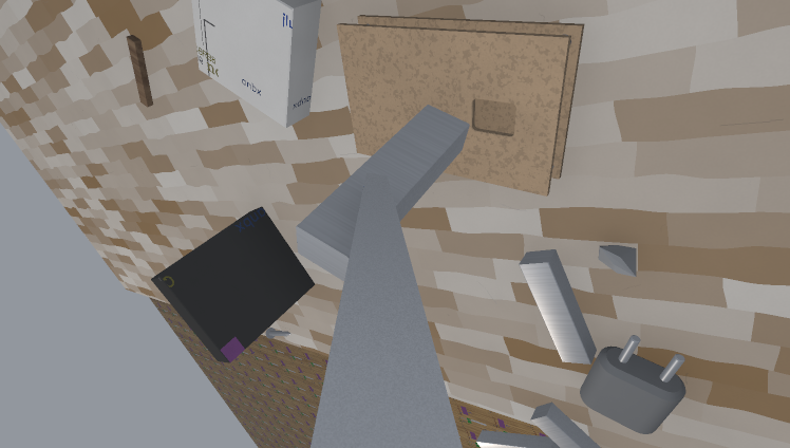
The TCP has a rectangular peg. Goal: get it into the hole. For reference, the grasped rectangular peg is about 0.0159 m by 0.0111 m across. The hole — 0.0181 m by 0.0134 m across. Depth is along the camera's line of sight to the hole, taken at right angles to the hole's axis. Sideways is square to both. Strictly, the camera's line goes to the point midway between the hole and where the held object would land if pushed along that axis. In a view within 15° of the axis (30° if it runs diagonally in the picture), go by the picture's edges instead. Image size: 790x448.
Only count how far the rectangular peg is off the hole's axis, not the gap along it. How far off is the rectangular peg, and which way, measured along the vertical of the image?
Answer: 8.6 mm toward the top
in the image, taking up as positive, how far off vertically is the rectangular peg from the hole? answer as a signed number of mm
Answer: +8.6 mm
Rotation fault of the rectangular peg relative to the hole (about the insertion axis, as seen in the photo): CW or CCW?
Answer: CW
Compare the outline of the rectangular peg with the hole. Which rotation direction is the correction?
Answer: Counterclockwise
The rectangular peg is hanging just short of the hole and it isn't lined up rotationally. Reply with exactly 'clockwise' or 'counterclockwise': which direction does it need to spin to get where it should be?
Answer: counterclockwise
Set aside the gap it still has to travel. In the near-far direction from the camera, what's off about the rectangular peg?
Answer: It's too near the camera.
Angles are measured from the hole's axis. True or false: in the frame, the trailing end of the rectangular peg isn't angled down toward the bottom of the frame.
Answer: False
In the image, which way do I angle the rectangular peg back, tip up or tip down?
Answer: Tip down
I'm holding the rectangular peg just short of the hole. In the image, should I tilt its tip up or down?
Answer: Down
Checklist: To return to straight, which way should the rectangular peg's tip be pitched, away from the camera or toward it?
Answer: The tip should be pitched 3° away from the camera.
